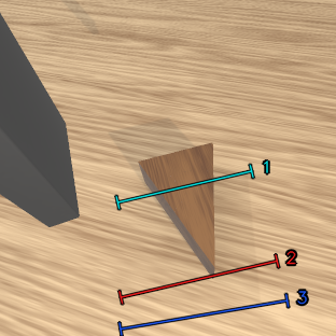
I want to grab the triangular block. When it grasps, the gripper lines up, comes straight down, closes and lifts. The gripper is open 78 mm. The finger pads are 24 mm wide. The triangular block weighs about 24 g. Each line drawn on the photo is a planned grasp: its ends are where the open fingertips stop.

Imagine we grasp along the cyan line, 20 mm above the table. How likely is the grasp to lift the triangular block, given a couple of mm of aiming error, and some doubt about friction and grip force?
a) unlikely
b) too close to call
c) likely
c
